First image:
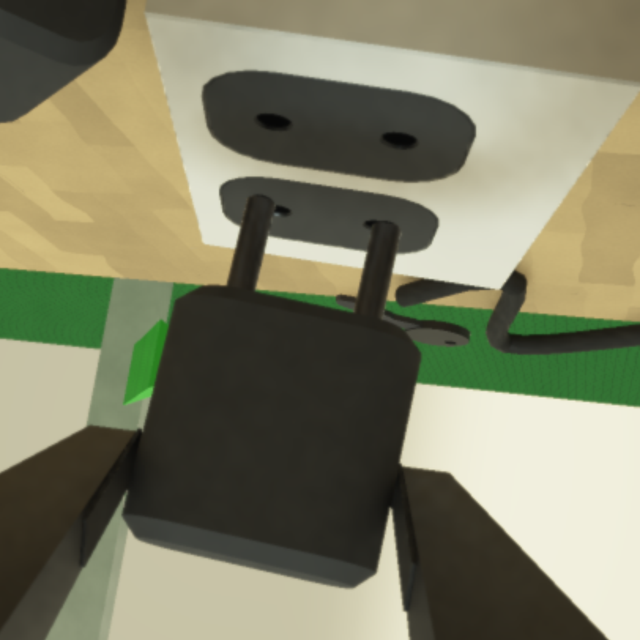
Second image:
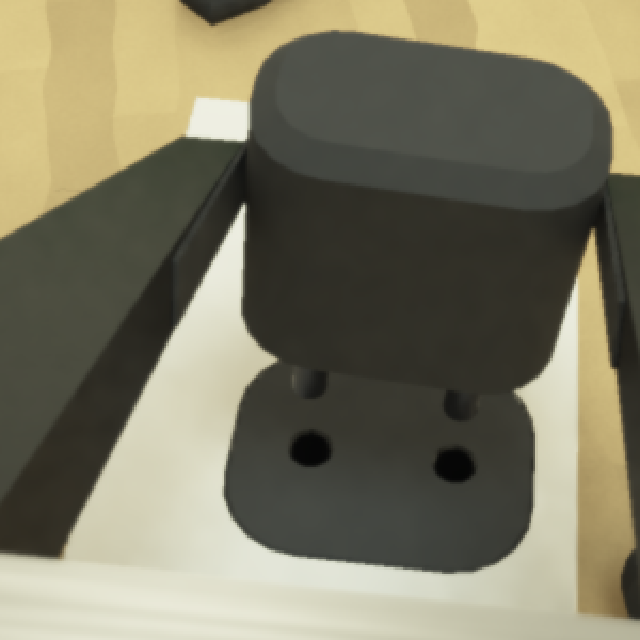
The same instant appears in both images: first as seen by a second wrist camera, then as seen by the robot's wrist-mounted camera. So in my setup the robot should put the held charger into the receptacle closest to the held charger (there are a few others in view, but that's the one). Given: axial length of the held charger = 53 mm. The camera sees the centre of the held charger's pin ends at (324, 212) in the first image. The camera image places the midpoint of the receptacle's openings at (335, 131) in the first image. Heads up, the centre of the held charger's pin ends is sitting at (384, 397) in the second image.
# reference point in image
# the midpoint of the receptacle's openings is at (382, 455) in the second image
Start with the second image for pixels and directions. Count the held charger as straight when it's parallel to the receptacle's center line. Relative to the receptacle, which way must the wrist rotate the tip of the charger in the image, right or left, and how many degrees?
Right, 3 degrees

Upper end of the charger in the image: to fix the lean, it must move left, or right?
left

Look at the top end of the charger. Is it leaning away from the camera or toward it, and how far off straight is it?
Toward the camera, 3 degrees

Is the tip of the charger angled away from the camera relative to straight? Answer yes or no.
yes

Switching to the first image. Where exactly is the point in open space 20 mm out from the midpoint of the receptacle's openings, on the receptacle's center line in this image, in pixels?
(314, 259)

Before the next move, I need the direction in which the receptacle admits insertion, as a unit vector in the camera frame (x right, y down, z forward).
[0.17, -0.98, 0.11]

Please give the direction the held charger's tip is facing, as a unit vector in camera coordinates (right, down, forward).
[0.22, -0.96, 0.16]

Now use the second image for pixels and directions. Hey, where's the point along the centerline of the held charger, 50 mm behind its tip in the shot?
(432, 120)

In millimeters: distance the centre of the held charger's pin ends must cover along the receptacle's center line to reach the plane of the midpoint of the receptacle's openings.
12.6 mm

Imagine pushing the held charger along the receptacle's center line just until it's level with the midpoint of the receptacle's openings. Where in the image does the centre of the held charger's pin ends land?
(380, 455)

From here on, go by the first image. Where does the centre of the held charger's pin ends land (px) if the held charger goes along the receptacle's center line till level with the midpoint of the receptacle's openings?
(338, 131)

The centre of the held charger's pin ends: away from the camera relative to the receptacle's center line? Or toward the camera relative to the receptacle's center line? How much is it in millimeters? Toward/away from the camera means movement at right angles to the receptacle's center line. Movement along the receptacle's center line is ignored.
0.0 mm
